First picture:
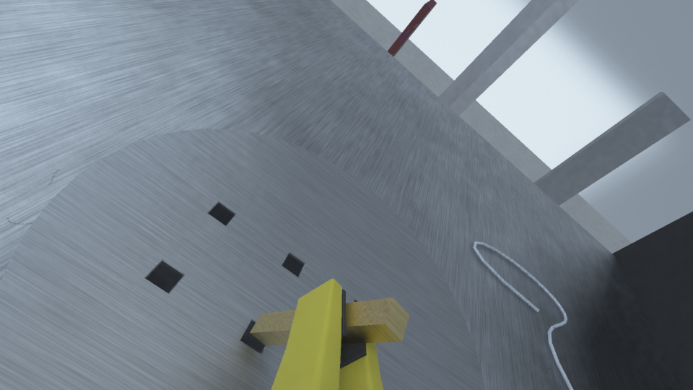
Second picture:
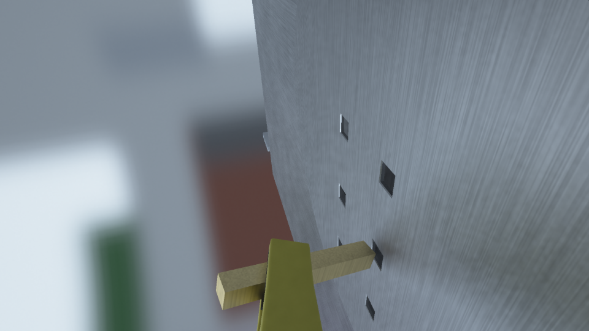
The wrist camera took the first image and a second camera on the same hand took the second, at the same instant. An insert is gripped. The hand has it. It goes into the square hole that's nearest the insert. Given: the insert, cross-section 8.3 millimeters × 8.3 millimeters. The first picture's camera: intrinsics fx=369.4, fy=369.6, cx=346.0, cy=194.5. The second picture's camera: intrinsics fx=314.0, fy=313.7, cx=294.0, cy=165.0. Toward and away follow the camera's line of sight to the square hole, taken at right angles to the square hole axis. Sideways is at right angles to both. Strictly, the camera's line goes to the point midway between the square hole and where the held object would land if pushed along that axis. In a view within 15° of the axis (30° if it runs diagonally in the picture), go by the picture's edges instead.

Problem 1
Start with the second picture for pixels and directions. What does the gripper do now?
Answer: Tilt the insert's rear end 21° away from the viewer, pivoting on its tip. Twist it 2° clockwise, as seen from its rear end. Shift the insert 0.12 cm toward the bottom of the picture and 0.08 cm toward the viewer. Then push it straight in.
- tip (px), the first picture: [263, 329]
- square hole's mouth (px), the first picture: [256, 336]
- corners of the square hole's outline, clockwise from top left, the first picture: [252, 320], [271, 332], [261, 353], [241, 340]
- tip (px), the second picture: [366, 254]
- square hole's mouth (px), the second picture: [376, 254]
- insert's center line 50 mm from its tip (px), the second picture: [258, 281]
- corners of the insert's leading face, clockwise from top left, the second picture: [363, 240], [375, 253], [369, 268], [358, 254]
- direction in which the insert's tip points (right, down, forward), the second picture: [0.87, -0.06, 0.49]
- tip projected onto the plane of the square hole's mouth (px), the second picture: [375, 252]
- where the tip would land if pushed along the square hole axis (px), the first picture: [258, 333]
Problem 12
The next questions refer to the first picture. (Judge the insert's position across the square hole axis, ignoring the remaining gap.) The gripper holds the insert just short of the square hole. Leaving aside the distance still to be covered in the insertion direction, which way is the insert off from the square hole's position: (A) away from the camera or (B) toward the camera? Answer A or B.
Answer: A
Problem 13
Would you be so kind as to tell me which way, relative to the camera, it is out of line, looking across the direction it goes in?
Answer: Away from the camera
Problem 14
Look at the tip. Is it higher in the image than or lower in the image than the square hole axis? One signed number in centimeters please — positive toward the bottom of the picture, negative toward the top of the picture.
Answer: -0.05
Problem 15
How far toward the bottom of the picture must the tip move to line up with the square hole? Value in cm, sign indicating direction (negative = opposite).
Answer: 0.05
